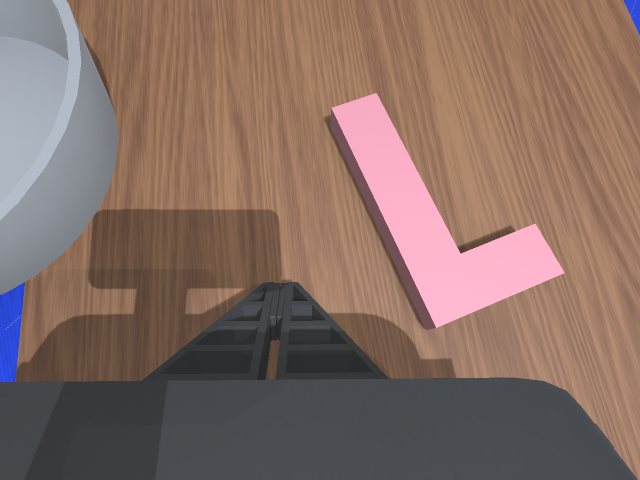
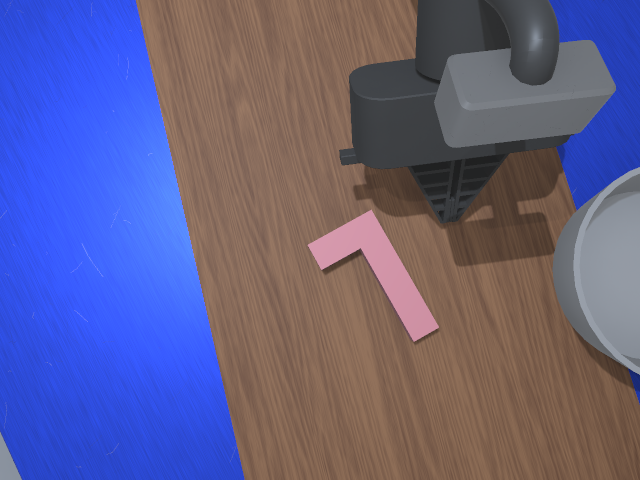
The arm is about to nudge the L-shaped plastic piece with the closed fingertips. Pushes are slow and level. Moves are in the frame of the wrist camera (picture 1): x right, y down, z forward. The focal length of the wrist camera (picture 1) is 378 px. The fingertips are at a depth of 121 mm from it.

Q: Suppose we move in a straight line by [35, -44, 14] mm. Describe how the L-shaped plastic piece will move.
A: It slides, and turns clockwise by about 20° (seen from above).

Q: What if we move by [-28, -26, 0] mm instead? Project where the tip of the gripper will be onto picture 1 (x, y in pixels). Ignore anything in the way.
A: [194, 212]
